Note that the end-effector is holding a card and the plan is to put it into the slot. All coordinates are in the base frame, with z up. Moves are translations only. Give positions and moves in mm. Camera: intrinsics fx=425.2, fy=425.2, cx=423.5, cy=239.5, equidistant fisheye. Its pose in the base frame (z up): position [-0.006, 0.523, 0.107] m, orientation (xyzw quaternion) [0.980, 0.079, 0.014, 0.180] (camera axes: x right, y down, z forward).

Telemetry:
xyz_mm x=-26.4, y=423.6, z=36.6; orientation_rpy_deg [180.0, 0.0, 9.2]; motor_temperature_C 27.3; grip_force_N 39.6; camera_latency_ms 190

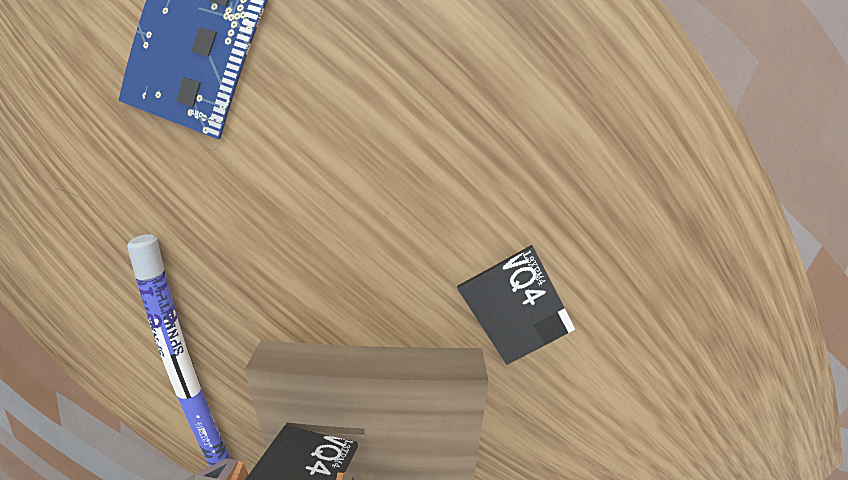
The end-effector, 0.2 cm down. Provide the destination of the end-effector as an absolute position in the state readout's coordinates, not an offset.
x=-26.4, y=423.6, z=34.6
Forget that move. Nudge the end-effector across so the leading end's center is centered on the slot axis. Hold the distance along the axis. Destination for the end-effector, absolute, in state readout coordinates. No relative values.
x=-25.9, y=422.1, z=36.6
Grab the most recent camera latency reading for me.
190 ms
